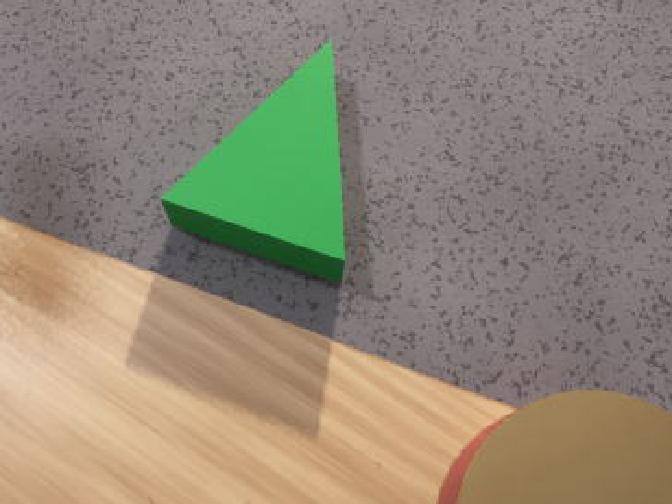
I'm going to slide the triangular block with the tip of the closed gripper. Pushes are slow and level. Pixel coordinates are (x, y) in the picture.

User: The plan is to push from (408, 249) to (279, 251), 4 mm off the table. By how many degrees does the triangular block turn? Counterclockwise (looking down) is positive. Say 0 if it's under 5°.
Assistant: -49
